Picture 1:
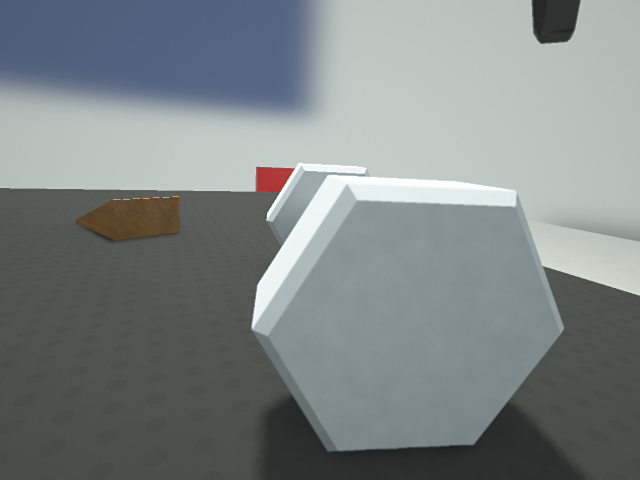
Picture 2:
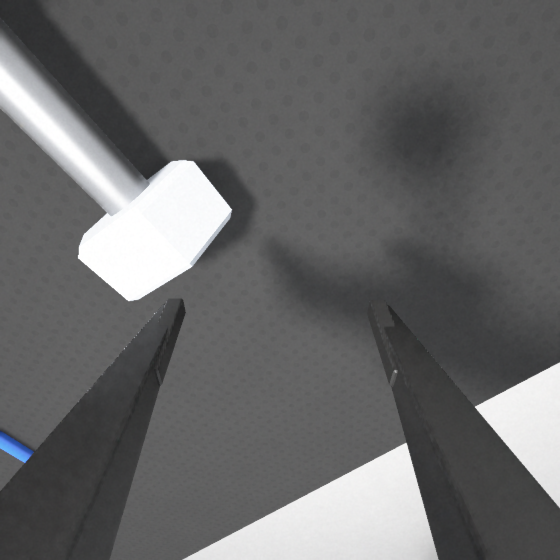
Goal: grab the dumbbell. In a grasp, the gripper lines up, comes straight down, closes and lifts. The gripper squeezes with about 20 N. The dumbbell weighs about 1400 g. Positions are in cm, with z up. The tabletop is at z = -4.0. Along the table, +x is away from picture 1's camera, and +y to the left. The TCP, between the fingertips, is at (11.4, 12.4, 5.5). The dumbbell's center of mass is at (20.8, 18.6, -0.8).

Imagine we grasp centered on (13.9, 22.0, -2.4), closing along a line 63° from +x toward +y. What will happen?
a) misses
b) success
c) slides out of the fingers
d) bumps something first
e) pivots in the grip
d
